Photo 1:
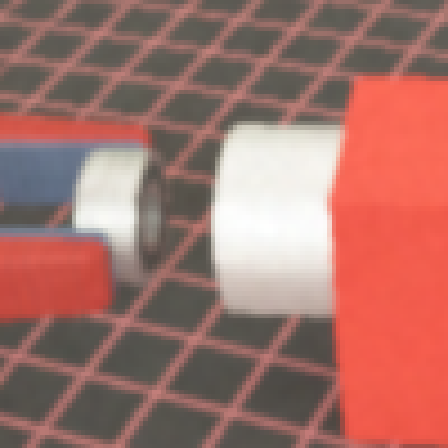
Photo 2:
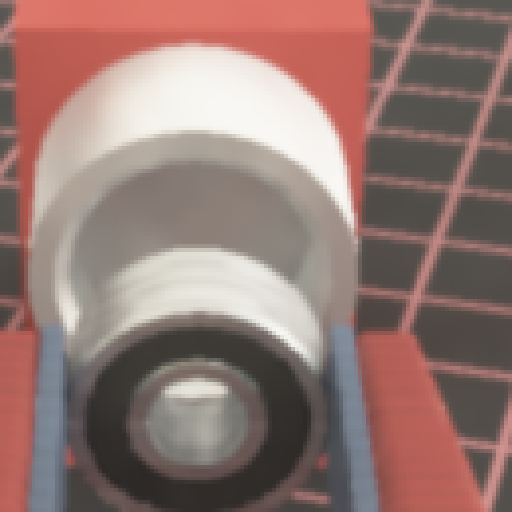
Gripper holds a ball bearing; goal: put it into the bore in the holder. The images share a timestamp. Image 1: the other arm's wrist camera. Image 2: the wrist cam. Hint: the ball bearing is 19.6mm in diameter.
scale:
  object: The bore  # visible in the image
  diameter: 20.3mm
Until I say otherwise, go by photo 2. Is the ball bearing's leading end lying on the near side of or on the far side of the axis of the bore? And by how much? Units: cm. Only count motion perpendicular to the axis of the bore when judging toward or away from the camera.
0.0 cm
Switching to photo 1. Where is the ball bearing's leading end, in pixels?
[152, 216]
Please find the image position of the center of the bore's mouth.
[236, 218]
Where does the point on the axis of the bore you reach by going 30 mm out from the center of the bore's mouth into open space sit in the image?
[40, 215]
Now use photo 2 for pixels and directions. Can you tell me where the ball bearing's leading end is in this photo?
[195, 361]
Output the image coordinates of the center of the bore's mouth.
[193, 280]
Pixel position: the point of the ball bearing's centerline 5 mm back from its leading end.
[196, 396]
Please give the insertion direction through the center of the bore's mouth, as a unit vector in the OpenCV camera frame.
[0.01, -0.54, 0.84]
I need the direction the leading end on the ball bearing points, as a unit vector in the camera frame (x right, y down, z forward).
[0.01, -0.54, 0.84]
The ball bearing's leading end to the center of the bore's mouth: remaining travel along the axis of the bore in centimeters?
1.3 cm
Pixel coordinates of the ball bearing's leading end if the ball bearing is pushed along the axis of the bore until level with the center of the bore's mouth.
[193, 280]
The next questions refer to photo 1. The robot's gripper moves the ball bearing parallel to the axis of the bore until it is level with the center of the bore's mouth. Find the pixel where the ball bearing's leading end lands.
[236, 218]
